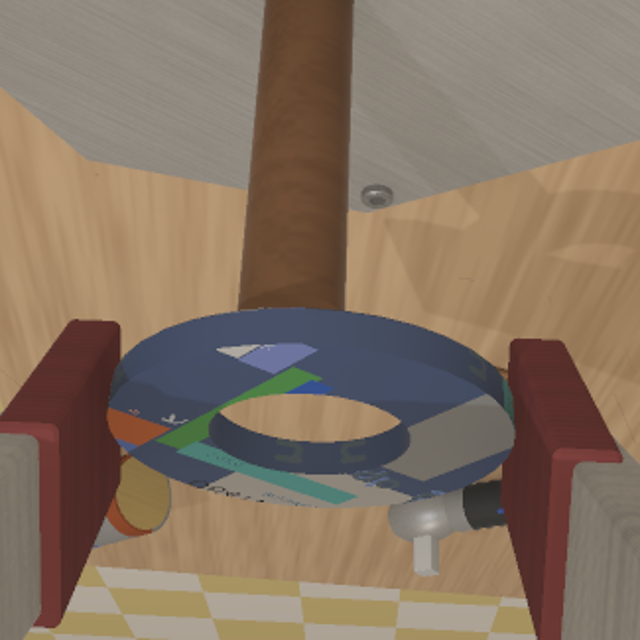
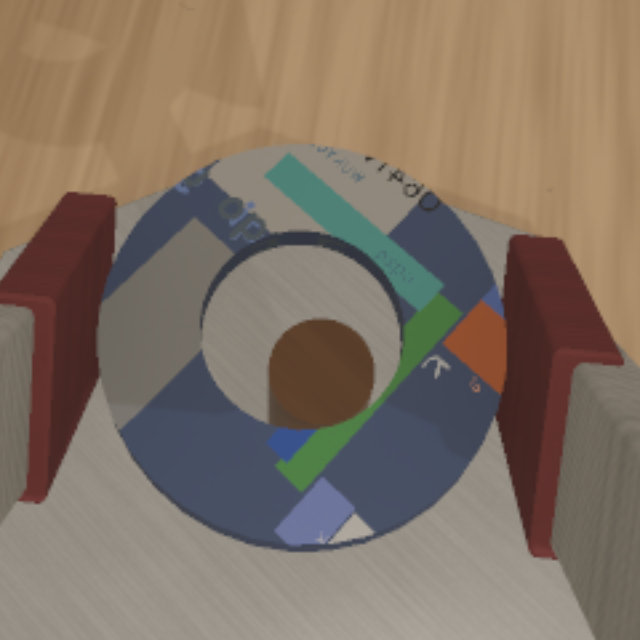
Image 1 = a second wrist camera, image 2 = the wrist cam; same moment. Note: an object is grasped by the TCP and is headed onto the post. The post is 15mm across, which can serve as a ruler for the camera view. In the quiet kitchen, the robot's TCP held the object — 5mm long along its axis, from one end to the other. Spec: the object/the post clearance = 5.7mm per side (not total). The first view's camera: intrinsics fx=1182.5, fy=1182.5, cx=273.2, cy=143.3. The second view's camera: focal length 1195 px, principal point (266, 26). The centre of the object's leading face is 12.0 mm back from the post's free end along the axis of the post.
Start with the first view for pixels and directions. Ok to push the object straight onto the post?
Yes. It's lined up and straight, so guide it straight on.
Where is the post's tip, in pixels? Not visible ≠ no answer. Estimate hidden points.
(290, 320)
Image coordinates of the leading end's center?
(310, 402)
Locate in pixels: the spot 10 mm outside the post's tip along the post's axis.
(286, 386)
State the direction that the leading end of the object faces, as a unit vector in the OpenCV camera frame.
[0.06, -0.80, 0.59]
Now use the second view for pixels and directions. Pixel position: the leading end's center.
(300, 338)
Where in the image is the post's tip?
(321, 370)
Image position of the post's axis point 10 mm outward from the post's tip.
(324, 346)
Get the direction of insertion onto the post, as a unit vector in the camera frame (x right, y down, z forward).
[0.00, 0.55, 0.83]
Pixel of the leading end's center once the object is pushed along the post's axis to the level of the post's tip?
(298, 366)
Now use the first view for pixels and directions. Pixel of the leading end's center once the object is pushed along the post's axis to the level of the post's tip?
(314, 321)
